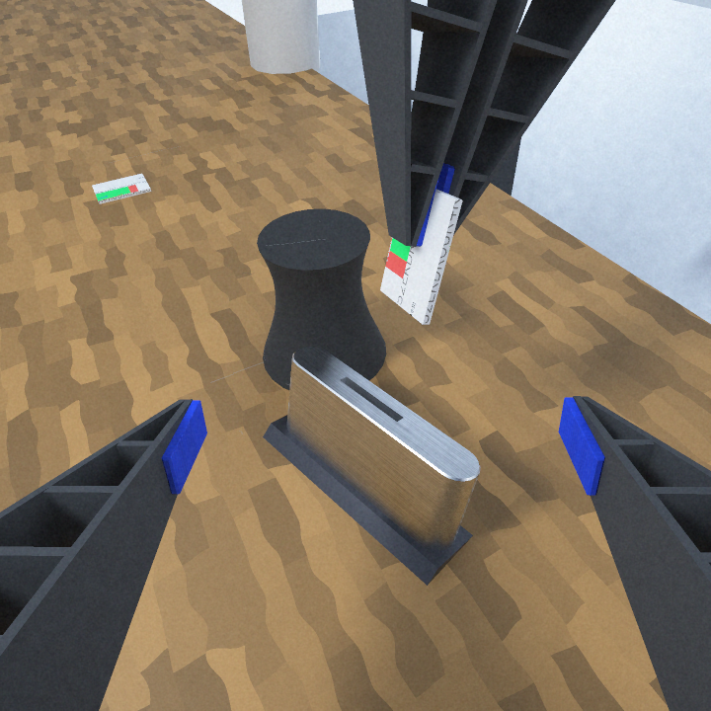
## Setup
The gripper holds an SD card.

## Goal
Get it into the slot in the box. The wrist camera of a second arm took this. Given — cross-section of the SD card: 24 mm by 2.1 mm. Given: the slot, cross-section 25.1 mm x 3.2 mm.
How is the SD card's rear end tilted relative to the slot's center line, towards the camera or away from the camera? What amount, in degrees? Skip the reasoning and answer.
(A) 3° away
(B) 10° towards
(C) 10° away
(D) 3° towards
C
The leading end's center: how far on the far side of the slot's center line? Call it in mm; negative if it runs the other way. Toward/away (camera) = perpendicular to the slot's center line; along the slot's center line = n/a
-3
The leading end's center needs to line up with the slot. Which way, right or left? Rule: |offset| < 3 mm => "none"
Left
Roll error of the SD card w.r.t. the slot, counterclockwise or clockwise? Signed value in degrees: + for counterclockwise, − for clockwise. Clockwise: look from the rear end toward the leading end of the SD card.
-21
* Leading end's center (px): (403, 307)
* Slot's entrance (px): (370, 398)
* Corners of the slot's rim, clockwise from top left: (339, 380), (346, 376), (403, 417), (396, 421)
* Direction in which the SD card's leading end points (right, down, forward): [-0.19, 0.89, 0.42]
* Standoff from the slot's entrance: 36 mm
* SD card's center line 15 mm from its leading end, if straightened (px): (413, 256)
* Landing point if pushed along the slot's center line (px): (382, 406)
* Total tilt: 10°
